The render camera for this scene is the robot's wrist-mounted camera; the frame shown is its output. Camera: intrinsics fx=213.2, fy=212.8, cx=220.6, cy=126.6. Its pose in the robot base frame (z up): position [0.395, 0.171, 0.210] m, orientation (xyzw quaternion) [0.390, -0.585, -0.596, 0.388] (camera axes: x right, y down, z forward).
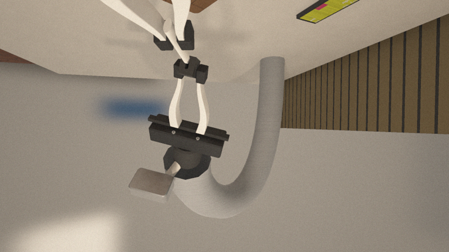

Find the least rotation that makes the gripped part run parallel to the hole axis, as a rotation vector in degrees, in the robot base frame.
[-2, -5, 4]

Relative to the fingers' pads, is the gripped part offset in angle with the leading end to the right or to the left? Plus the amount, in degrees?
0°

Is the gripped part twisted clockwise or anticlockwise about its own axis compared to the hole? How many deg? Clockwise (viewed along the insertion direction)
Unclear from this view: probably between 33° clockwise and 2° anticlockwise. A closer look or another angle would help.

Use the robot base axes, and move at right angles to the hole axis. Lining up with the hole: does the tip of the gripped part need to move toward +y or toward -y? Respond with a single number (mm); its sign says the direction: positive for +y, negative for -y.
2.6

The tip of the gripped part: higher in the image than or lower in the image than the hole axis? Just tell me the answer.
higher

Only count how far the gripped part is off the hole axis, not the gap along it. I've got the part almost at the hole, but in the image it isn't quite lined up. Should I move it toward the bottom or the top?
bottom

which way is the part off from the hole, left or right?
right

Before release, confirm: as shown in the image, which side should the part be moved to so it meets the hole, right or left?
Left

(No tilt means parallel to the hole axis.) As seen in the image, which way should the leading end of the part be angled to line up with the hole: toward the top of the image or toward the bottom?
top

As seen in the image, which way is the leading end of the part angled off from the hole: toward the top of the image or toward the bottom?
bottom

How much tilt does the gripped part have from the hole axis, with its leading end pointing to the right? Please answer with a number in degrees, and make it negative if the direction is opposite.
-4

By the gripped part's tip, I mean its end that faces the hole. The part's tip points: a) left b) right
a

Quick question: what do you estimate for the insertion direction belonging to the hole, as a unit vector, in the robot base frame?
[-0.94, 0.31, -0.12]

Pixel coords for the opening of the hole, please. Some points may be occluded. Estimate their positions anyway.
(186, 65)

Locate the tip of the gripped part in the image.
(187, 60)

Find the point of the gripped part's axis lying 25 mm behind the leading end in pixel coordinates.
(182, 51)

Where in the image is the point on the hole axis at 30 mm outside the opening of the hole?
(178, 59)

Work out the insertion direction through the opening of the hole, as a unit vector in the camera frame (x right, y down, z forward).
[0.09, -0.13, 0.99]

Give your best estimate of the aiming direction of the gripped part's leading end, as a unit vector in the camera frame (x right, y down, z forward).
[0.01, -0.03, 1.00]

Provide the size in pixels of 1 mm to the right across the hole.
1.0

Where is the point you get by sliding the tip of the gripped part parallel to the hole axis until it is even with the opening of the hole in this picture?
(189, 61)

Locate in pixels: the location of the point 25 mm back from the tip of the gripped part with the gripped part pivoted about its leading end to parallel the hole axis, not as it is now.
(180, 54)

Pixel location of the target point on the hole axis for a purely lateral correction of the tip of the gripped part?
(185, 64)
